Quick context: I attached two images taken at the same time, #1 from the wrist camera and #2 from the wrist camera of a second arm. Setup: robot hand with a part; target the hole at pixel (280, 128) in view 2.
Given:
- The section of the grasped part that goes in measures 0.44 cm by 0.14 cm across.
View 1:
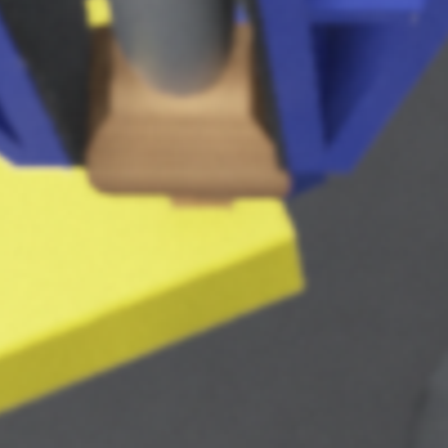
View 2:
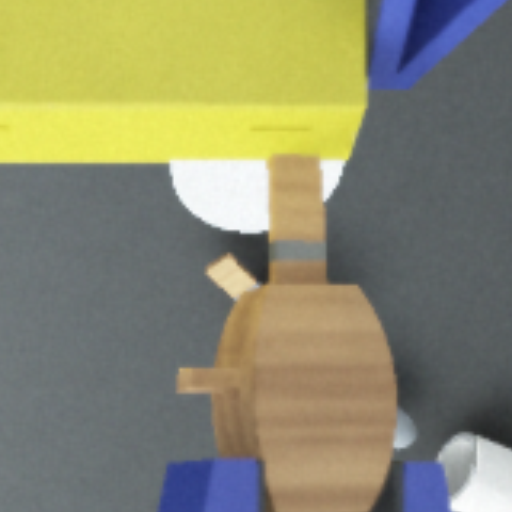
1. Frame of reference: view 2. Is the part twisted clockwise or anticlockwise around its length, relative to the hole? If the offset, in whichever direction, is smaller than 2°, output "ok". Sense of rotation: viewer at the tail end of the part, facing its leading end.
Clockwise

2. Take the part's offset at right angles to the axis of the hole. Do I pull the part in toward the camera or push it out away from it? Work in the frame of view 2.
Pull it in toward the camera, 9.7 mm.

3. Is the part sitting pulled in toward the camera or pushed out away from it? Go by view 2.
Pushed out away from the camera, 9.7 mm.

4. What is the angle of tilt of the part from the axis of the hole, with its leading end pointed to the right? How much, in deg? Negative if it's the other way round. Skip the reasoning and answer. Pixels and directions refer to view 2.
-2

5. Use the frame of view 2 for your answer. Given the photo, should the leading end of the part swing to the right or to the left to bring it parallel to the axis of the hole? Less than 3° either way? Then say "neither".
neither

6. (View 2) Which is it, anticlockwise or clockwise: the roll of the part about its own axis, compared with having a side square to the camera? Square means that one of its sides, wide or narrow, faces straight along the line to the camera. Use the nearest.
Clockwise

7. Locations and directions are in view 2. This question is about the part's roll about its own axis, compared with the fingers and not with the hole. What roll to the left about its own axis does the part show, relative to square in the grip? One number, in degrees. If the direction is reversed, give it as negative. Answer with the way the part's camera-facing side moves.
0

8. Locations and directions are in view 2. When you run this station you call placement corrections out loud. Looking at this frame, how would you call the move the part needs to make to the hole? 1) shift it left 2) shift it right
1

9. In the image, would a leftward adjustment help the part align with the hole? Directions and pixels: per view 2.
Yes

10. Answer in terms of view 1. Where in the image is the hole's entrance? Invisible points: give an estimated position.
(132, 82)

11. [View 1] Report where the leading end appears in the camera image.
(203, 202)

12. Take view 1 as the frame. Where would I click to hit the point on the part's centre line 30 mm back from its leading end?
(180, 59)

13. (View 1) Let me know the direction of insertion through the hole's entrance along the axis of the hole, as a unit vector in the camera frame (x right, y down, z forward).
[-0.01, 0.24, 0.97]

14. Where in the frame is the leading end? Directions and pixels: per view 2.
(293, 155)

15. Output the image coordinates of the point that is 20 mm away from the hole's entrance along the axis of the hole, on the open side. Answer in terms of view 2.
(281, 394)

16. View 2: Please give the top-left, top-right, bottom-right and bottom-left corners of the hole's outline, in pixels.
(249, 126), (313, 126), (312, 131), (249, 131)

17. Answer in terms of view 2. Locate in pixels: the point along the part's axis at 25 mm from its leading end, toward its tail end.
(306, 470)

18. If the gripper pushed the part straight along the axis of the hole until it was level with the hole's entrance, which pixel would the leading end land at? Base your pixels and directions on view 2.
(293, 152)

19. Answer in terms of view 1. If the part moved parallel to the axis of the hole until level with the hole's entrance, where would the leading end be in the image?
(203, 203)
